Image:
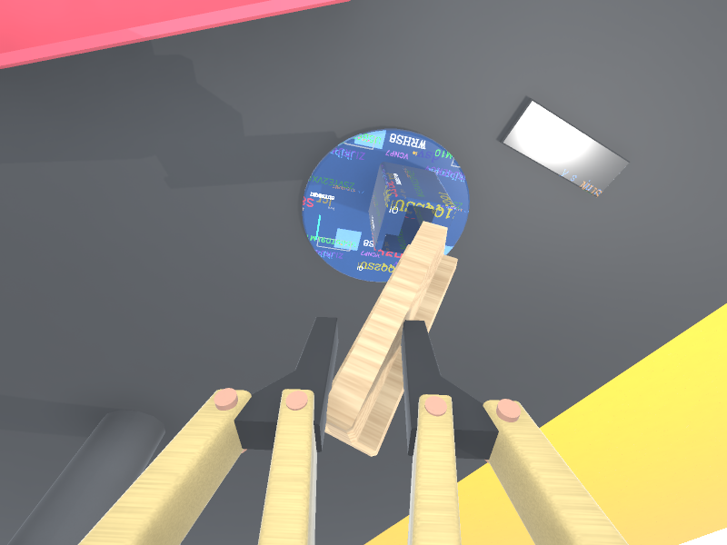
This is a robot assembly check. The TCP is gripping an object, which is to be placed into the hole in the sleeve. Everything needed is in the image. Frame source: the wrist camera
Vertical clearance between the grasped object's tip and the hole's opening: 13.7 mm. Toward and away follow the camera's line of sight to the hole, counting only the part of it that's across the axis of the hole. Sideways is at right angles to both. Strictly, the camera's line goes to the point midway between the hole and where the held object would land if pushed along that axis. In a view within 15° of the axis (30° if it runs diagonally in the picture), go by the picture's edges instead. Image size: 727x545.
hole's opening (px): (414, 231)
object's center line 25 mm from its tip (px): (408, 292)
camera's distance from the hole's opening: 14.4 cm
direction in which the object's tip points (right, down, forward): [0.44, -0.72, 0.54]
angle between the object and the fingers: 32°
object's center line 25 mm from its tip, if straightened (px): (451, 283)
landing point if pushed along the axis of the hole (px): (426, 223)

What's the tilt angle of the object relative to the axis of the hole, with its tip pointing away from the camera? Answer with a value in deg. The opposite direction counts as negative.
-4

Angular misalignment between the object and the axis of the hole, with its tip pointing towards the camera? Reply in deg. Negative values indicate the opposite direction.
4

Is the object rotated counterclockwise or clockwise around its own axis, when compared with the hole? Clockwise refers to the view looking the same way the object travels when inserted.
counterclockwise

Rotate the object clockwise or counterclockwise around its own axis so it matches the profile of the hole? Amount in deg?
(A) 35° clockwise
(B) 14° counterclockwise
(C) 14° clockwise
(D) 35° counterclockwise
C

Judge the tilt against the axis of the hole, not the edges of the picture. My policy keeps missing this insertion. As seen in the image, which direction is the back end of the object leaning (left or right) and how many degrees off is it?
Left, 34 degrees

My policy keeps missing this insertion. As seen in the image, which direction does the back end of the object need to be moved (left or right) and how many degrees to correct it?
Right, 34 degrees

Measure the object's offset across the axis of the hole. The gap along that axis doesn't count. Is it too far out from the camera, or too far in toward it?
Too far in toward the camera, 1.6 mm.
